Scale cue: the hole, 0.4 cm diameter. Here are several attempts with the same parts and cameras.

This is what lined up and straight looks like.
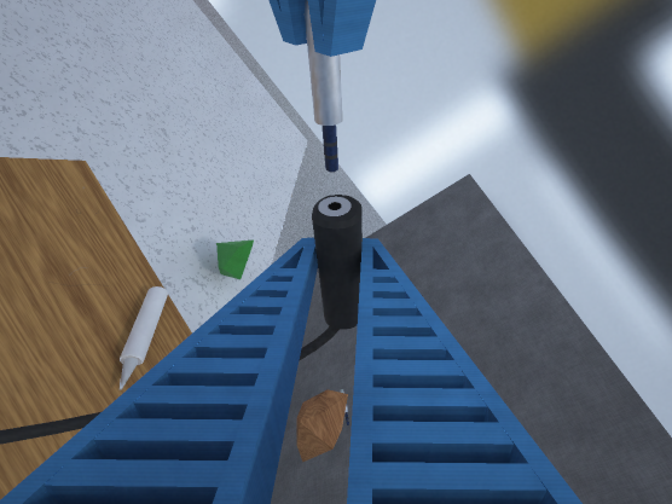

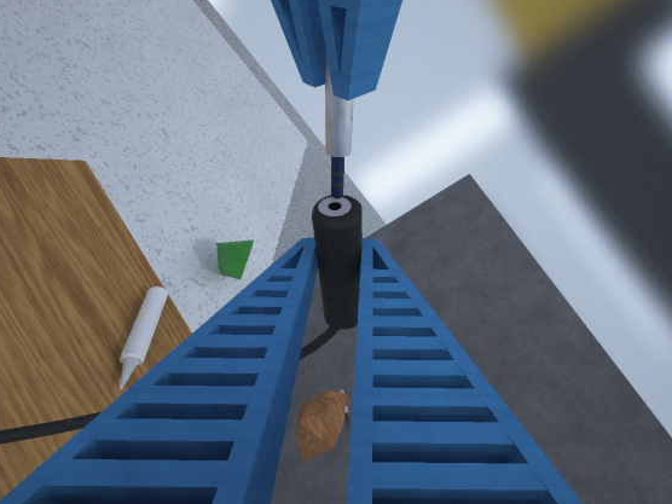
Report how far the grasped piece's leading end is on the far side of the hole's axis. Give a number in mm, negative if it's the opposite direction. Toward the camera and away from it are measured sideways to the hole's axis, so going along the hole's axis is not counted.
0.6

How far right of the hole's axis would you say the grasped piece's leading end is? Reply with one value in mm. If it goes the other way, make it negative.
0.8

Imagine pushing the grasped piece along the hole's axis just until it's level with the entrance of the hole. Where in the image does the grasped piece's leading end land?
(337, 204)
